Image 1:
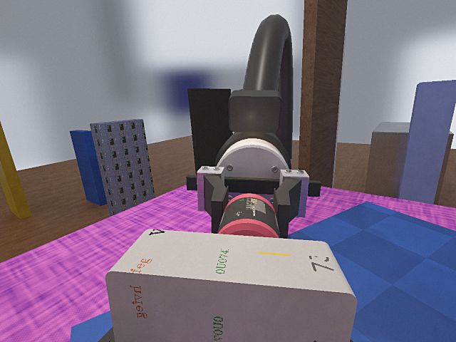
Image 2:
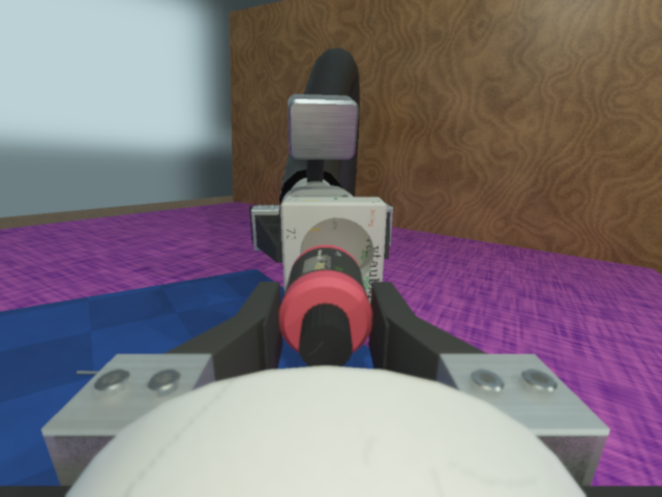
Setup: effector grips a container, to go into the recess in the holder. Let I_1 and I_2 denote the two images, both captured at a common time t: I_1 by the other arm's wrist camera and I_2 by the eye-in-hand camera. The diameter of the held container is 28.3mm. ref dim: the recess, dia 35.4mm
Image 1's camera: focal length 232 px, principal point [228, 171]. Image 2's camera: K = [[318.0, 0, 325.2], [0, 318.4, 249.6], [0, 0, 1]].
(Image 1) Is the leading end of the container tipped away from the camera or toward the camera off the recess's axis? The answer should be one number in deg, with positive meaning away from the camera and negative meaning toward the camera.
0
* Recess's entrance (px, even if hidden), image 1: [225, 306]
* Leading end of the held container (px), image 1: [247, 257]
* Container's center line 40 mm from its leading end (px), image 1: [249, 213]
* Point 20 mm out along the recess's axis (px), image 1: [232, 262]
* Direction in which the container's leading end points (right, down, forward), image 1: [-0.12, 0.27, -0.96]
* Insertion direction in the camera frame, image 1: [-0.12, 0.27, -0.96]
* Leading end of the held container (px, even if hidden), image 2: [325, 276]
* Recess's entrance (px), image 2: [336, 254]
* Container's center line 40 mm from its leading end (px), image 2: [325, 331]
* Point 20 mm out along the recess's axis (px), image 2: [338, 269]
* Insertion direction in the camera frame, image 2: [0.00, -0.31, 0.95]
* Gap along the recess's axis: 25 mm
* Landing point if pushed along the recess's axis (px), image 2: [325, 256]
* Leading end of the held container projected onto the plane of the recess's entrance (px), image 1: [244, 311]
